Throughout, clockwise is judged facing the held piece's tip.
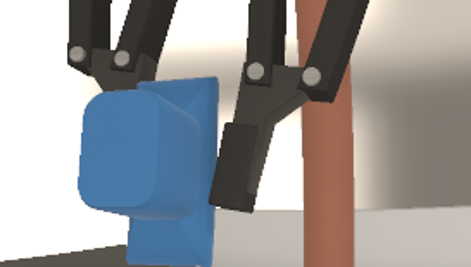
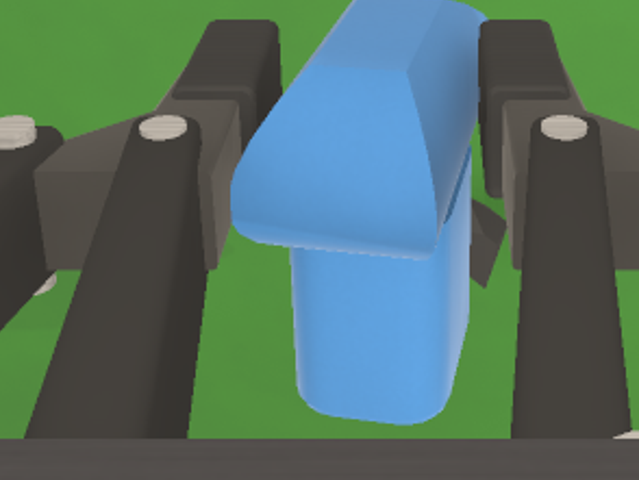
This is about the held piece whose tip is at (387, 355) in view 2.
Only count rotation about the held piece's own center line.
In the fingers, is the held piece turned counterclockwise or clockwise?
Counterclockwise
